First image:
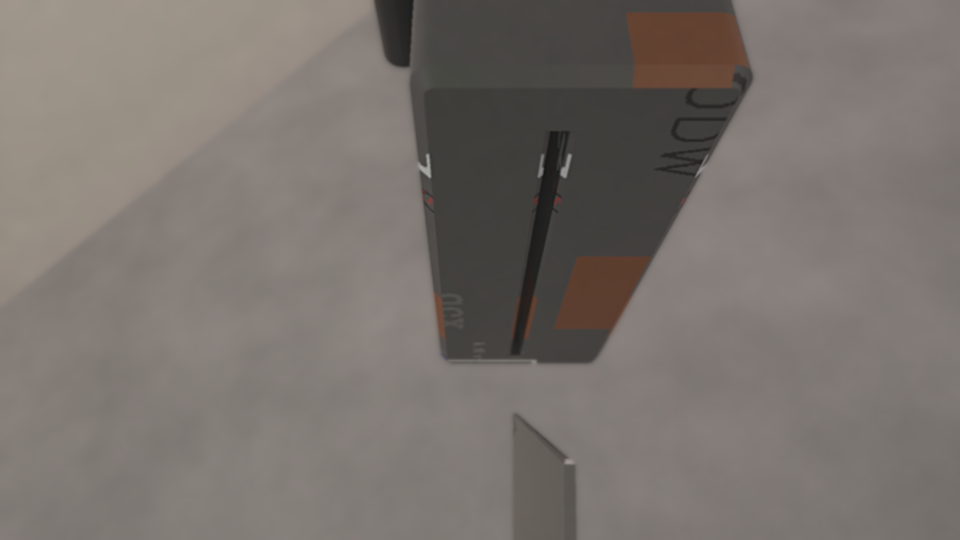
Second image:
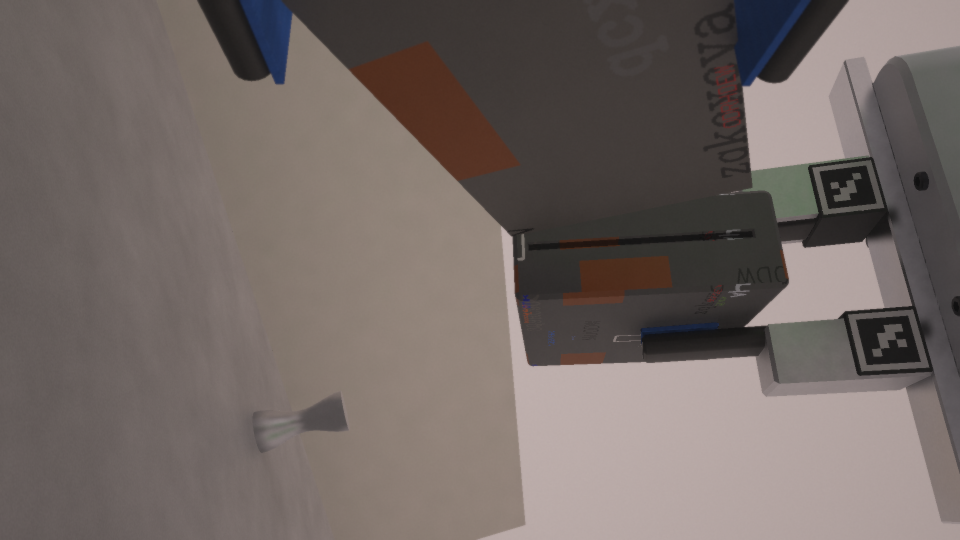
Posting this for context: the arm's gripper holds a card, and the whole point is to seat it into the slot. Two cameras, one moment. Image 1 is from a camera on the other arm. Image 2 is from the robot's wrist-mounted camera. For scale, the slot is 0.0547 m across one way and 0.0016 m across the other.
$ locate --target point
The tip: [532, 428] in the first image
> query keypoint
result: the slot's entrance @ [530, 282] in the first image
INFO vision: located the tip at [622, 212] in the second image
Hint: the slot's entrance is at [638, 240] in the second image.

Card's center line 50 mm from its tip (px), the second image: [553, 82]
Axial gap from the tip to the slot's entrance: 16.3 mm
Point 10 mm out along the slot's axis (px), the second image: [643, 223]
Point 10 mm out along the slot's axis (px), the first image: [534, 361]
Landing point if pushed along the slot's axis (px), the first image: [526, 301]
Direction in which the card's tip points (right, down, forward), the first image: [0.01, -0.99, 0.16]
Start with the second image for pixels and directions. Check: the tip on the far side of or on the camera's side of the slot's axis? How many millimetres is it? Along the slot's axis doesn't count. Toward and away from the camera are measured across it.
Camera's side, 1.8 mm
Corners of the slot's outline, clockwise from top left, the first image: [549, 140], [569, 140], [520, 356], [510, 356]
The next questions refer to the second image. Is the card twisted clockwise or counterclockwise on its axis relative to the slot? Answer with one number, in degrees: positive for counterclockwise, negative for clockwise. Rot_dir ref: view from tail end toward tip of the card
0.0
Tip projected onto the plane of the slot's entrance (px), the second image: [616, 241]
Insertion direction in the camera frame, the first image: [0.00, -0.89, 0.46]
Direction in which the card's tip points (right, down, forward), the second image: [0.43, 0.33, 0.84]
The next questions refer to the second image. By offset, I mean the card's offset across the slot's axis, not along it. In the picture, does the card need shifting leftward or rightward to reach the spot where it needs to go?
It needs shifting rightward.
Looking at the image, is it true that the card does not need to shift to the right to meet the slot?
No
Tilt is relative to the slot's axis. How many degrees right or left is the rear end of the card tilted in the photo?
17.3° left.
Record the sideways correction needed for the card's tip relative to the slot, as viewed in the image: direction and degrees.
Left, 17.3°
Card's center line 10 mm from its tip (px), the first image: [533, 518]
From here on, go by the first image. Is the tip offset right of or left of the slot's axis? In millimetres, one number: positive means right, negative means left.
-0.6
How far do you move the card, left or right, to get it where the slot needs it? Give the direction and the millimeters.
0.6 mm right
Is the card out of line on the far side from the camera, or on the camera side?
On the far side from the camera, 5.4 mm.
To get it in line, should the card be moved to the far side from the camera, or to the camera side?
To the camera side, 5.4 mm.
